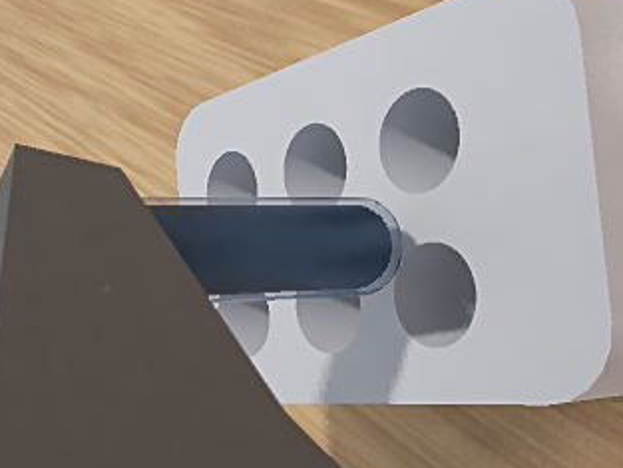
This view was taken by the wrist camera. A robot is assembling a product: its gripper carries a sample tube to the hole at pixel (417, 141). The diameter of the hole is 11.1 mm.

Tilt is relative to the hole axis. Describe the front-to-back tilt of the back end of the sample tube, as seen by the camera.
Leaning toward the camera

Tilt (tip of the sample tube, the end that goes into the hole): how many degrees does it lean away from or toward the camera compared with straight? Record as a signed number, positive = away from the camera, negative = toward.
3°

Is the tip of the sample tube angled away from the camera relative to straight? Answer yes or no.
yes

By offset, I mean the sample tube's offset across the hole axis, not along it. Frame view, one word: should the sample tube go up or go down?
up

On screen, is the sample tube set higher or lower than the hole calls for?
lower

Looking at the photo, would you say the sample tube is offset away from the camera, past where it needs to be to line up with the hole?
Yes

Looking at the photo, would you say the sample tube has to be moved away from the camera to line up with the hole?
No

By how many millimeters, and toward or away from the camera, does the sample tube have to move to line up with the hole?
2 mm toward the camera.
